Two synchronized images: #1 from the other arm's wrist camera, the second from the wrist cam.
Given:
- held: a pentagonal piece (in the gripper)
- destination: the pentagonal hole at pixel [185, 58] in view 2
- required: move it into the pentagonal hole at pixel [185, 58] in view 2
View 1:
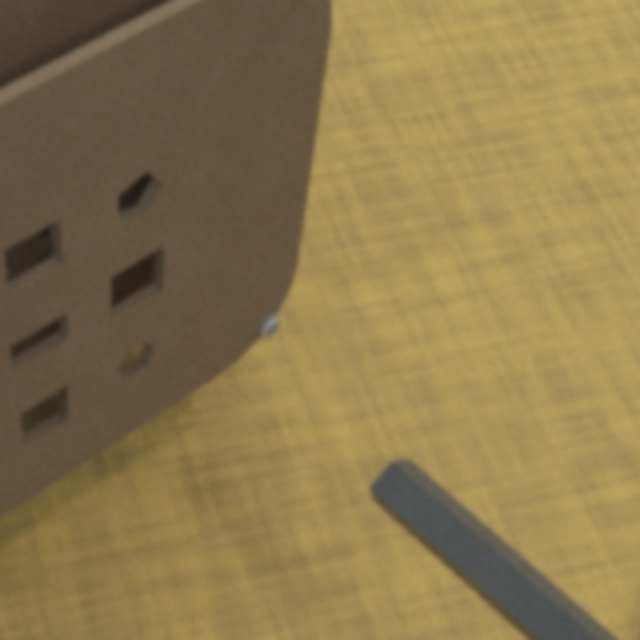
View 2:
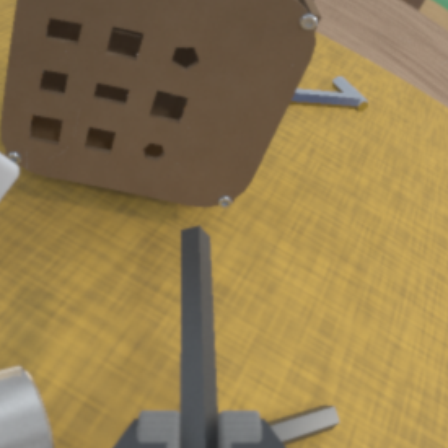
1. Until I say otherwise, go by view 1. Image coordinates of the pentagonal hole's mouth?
[138, 197]
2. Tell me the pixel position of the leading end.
[388, 478]
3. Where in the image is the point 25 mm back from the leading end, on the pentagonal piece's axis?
[527, 600]
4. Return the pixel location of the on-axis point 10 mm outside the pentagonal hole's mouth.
[188, 242]
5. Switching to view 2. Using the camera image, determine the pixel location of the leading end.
[194, 236]
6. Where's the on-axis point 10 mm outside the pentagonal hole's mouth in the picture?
[184, 74]
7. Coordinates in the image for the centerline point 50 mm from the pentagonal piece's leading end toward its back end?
[197, 403]
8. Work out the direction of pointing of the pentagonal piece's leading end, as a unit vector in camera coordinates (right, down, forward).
[-0.02, -0.80, 0.60]
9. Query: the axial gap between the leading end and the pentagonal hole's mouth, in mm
40.2 mm
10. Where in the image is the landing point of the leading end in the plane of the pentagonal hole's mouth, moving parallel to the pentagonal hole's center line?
[194, 148]
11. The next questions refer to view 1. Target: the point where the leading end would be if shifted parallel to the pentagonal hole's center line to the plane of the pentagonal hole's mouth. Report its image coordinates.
[196, 301]
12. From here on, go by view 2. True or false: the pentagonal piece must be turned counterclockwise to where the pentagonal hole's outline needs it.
False
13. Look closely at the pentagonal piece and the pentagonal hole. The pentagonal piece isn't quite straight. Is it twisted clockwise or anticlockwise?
anticlockwise
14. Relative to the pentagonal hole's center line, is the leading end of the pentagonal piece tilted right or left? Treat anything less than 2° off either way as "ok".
ok
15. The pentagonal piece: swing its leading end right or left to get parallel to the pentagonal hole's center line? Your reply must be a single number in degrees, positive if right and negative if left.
0
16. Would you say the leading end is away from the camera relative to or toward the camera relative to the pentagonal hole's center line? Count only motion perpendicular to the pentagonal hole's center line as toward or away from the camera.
away
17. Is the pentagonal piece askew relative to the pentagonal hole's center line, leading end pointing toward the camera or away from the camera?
away
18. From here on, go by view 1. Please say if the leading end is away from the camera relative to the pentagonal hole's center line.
yes
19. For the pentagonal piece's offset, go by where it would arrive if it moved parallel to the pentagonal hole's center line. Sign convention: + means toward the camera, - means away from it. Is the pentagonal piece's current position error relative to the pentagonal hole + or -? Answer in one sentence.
The error is -.
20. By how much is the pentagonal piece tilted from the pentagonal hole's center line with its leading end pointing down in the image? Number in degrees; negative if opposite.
1
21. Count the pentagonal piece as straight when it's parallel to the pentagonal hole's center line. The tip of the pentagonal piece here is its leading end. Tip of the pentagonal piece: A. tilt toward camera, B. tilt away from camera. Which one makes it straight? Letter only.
A
